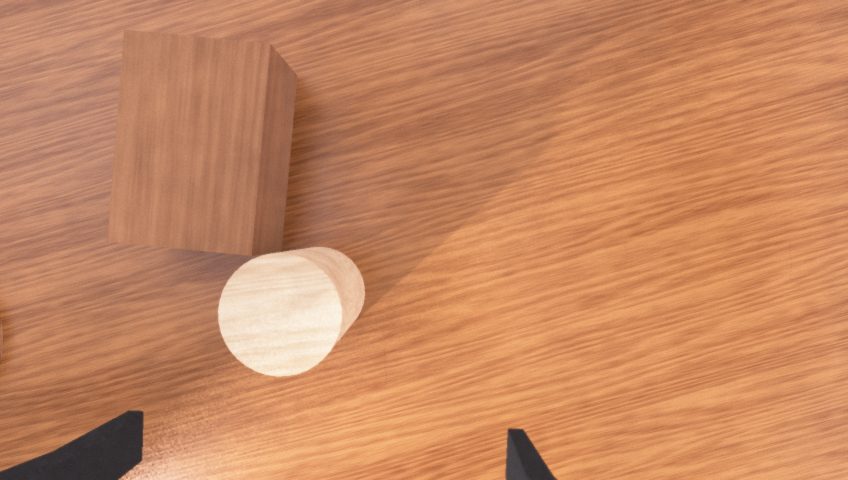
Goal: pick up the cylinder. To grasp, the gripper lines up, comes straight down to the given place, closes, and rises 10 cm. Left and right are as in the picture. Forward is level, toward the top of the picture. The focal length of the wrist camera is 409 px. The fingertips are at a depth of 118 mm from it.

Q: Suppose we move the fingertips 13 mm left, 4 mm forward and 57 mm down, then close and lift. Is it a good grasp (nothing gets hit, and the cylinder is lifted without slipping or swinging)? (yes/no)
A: no
